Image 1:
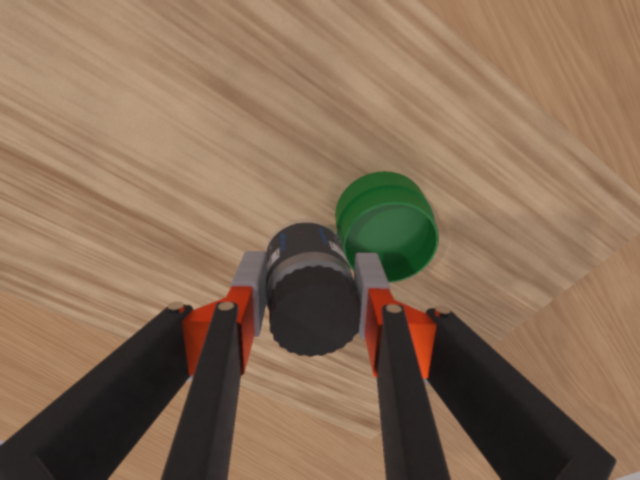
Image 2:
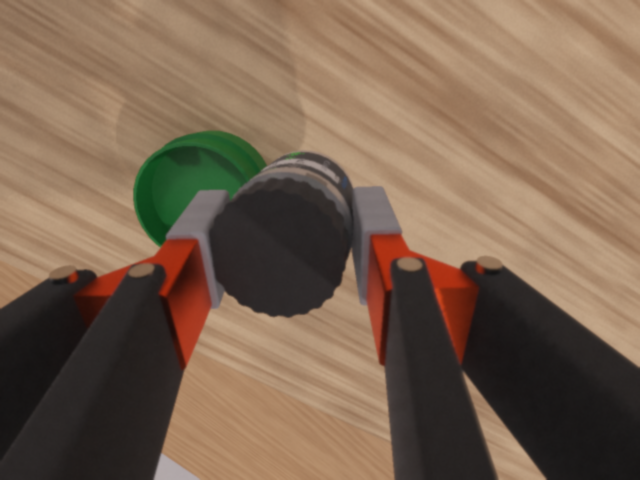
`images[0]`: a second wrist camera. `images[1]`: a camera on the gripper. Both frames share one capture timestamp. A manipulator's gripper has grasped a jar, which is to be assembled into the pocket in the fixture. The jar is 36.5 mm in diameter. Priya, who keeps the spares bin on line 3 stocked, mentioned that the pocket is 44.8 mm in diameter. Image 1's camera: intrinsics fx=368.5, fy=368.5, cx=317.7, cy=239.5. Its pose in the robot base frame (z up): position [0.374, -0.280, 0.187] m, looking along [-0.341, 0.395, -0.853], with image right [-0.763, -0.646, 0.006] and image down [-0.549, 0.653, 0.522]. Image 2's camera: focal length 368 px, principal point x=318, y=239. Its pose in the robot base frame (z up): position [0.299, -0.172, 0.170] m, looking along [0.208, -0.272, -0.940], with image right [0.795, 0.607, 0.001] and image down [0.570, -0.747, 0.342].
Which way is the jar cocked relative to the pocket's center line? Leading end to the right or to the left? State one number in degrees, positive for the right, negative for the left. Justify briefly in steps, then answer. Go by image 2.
Leading end at x=306, y=198
50 mm back along its center line: x=277, y=254
If it were straight, that would be at x=301, y=247
The difference has a component of 24.5 px to the left
At about 4.04 px/mm, that's 24.5 / 4.04 = 6.1 mm
Its tail end leans asin(6.1 / 50) = 7° that way, so its leading end points to the right
=> 7
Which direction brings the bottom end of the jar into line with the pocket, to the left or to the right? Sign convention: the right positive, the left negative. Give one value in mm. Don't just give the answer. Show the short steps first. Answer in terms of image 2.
Leading end at x=306, y=198, pocket at x=195, y=205
Gap along the axis ≈ 2.2 mm
Pushed straight in, it lands at x=307, y=197
Its miss has a component of 112.3 px to the right
Scale that way ≈ 2.63 px/mm
Offset = 112.3 / 2.63 = 42.7 mm
=> -42.7
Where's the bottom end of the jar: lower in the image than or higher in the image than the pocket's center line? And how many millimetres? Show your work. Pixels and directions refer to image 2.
Leading end at x=306, y=198, pocket at x=195, y=205
Gap along the axis ≈ 2.2 mm
Pushed straight in, it lands at x=307, y=197
Its miss has a component of 8.5 px toward the top of the picture
Scale that way ≈ 2.57 px/mm
Offset = 8.5 / 2.57 = 3.3 mm
=> Higher, 3.3 mm
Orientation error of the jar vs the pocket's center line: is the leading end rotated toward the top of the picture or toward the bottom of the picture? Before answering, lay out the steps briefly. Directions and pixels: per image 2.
Leading end at x=306, y=198
50 mm back along its center line: x=277, y=254
If it were straight, that would be at x=301, y=247
The difference has a component of 8.1 px toward the bottom of the picture
At about 3.75 px/mm, that's 8.1 / 3.75 = 2.2 mm
Its tail end leans asin(2.2 / 50) = 3° that way, so its leading end points toward the top of the picture
=> Up
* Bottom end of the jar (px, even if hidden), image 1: x=303, y=250
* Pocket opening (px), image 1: x=390, y=245
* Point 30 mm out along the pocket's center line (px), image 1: x=402, y=283
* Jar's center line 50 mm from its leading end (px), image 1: x=316, y=319
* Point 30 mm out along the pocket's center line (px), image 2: x=164, y=230
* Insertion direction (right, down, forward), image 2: [0.00, -0.34, 0.94]
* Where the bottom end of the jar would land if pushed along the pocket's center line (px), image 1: x=303, y=247
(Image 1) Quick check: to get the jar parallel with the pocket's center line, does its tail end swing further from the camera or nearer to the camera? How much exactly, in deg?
Further, 1 degree
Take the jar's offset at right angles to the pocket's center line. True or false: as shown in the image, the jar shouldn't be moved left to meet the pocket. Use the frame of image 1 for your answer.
True
